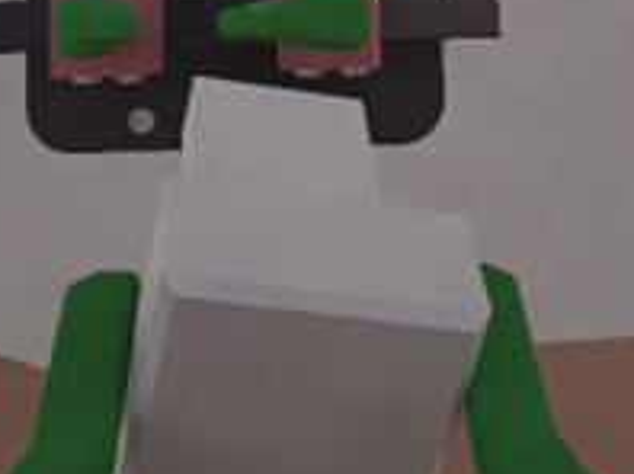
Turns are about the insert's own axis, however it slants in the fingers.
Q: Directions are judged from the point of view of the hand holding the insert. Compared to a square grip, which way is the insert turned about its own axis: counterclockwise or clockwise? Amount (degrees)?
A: Clockwise, 12.6 degrees
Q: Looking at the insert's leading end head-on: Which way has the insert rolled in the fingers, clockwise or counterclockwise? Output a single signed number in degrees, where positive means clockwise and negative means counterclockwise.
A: -12.6
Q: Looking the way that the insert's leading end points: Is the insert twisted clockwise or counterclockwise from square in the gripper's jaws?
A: Clockwise
